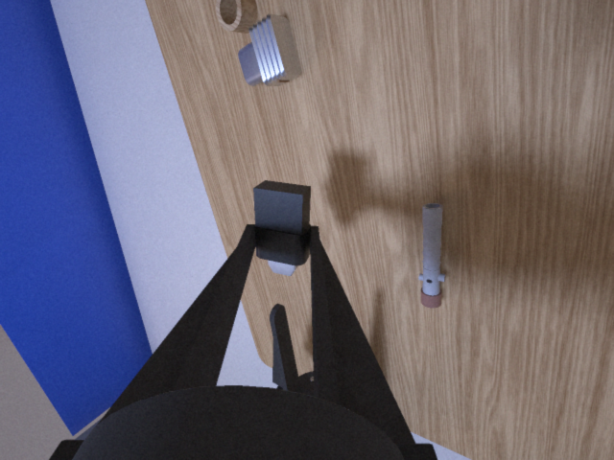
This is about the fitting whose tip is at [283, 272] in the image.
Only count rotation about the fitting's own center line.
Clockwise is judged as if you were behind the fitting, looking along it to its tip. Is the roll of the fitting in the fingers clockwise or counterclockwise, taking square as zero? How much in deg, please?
18° clockwise
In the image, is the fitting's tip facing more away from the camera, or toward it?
Away
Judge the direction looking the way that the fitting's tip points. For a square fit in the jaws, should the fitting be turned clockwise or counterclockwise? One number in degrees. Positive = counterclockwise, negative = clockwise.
18
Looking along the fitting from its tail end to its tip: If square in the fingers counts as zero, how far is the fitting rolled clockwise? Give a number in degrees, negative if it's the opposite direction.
18
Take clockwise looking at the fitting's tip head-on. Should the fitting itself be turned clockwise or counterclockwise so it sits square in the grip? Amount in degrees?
18° clockwise
